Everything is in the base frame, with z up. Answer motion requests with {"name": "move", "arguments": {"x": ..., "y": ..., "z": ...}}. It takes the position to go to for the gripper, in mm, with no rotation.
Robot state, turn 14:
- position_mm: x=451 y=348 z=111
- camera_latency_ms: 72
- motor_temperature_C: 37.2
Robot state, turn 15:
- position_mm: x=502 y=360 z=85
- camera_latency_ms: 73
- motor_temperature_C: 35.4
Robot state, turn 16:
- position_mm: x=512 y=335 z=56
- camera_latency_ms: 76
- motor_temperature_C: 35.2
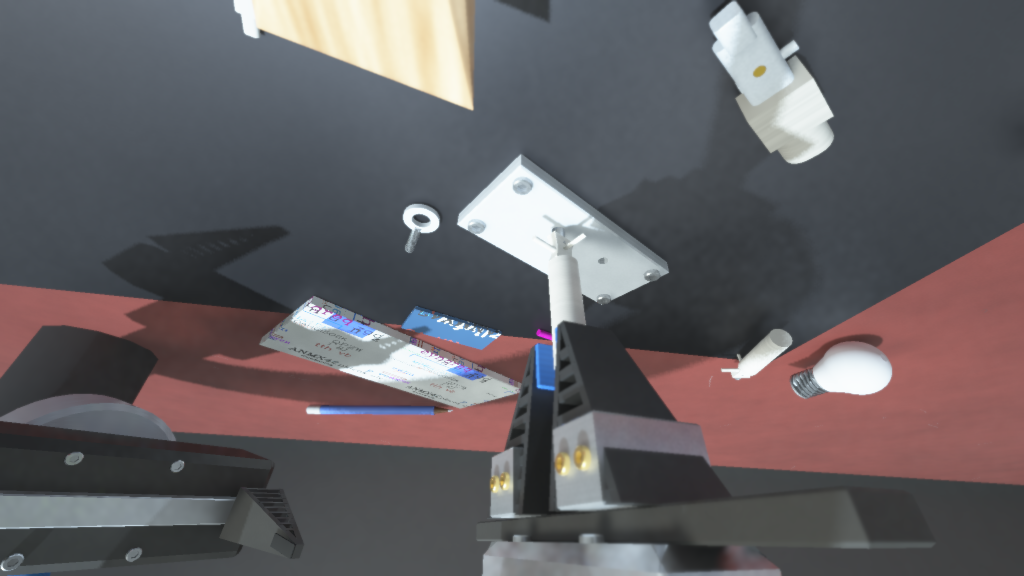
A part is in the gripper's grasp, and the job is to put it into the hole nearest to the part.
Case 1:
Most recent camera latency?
76 ms

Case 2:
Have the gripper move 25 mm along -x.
{"name": "move", "arguments": {"x": 487, "y": 335, "z": 56}}
